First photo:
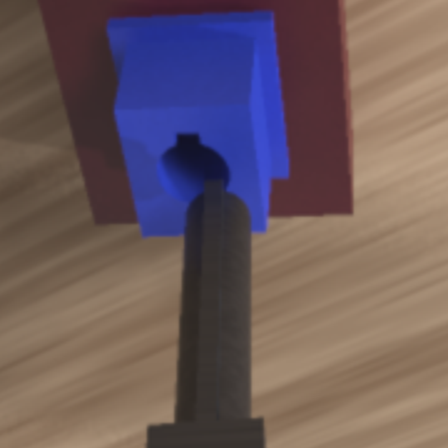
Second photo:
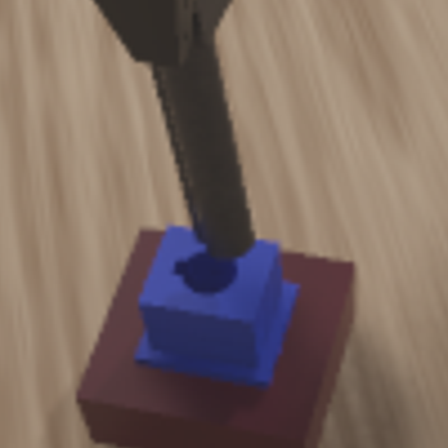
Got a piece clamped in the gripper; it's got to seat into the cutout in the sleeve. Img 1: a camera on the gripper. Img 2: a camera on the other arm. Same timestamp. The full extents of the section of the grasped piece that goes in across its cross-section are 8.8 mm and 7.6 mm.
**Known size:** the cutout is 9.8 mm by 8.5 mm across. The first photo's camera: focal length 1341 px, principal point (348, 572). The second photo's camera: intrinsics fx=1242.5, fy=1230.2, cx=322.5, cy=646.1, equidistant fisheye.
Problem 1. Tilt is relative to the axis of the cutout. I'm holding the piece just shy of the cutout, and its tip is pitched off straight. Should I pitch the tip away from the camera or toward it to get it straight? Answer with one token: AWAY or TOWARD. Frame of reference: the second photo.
AWAY

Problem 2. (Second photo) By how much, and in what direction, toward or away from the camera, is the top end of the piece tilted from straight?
5.7° away from the camera

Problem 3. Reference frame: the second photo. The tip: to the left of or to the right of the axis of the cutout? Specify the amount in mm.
right, 4 mm

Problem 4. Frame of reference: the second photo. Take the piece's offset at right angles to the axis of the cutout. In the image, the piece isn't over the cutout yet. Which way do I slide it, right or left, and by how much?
Left, 4 mm

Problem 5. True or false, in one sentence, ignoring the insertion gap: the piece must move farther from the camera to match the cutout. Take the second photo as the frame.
False, it must not move farther from the camera.

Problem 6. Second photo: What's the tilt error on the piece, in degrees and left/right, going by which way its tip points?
3.6° right

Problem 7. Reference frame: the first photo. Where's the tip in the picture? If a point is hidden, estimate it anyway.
(218, 216)

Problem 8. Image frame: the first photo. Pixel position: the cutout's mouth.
(193, 173)

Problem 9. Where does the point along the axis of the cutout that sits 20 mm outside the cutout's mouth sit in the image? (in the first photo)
(178, 288)

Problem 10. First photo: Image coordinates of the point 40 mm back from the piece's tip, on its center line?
(212, 445)

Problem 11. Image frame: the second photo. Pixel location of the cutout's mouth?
(209, 271)

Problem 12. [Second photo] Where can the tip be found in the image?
(230, 243)

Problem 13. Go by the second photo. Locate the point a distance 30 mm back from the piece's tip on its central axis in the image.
(196, 93)

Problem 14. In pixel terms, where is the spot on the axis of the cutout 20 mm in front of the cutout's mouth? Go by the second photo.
(195, 188)

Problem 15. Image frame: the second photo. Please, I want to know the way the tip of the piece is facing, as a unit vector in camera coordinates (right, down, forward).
[0.09, 0.40, 0.91]

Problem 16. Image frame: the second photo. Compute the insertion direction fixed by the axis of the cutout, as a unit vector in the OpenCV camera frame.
[0.01, 0.32, 0.95]

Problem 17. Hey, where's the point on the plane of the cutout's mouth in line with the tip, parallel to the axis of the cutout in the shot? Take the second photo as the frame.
(232, 260)

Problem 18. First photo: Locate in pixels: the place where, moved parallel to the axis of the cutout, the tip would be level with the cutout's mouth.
(220, 193)

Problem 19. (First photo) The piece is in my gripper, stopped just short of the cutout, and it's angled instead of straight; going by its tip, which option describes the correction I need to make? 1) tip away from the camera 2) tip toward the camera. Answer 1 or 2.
2

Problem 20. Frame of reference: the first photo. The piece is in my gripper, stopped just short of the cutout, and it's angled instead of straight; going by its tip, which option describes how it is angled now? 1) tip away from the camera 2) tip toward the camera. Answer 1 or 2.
1
